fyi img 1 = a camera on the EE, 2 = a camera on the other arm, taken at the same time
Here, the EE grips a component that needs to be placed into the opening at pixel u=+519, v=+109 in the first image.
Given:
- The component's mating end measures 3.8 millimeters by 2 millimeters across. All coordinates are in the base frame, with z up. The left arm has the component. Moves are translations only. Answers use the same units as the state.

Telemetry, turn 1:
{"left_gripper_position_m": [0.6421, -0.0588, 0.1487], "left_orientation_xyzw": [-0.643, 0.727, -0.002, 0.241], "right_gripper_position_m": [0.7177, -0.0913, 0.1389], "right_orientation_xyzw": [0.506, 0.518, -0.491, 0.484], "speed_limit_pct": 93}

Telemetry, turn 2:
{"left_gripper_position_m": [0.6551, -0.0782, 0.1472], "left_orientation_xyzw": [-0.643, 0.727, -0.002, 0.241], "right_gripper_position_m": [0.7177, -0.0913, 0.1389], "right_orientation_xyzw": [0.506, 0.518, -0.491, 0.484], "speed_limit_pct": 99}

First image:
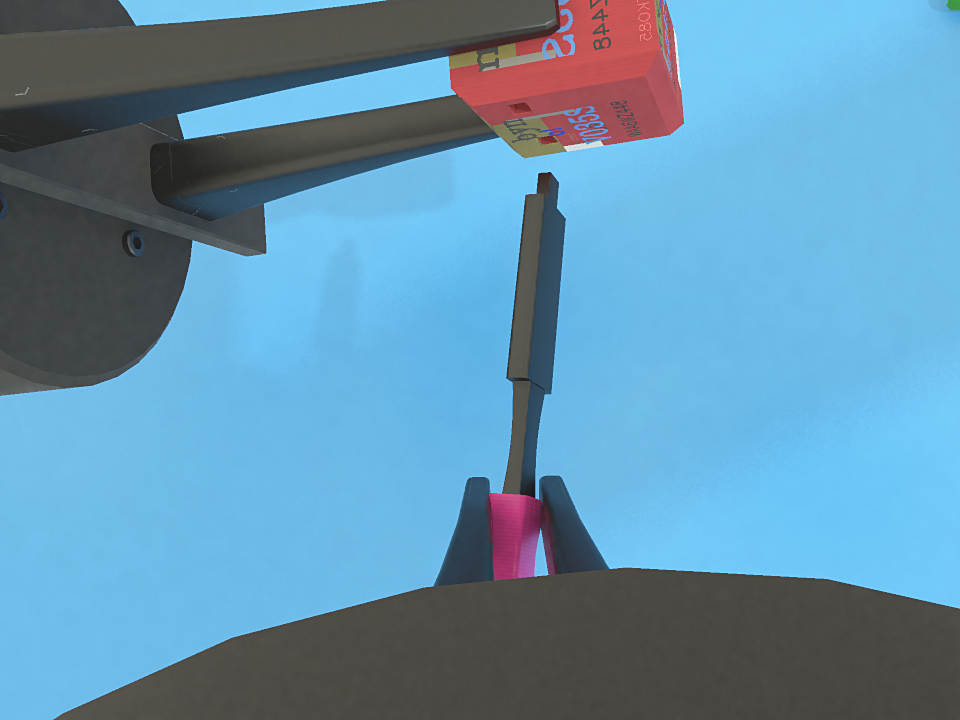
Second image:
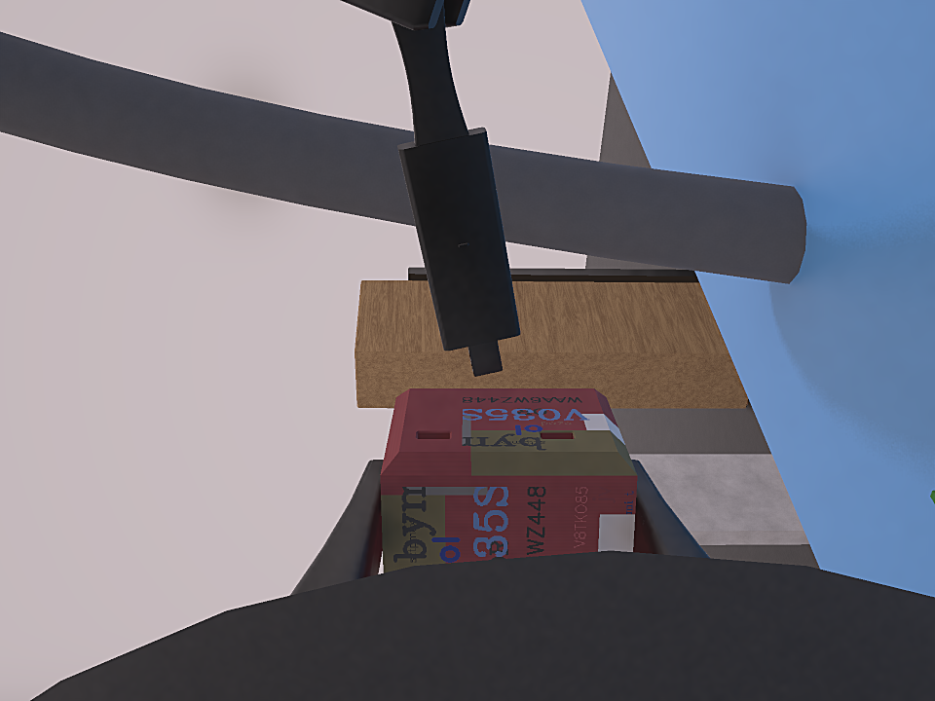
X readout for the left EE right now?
0.6551 m
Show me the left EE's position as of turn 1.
[0.6421, -0.0588, 0.1487]
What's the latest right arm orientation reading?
[0.506, 0.518, -0.491, 0.484]
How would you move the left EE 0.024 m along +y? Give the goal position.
[0.6551, -0.0542, 0.1472]
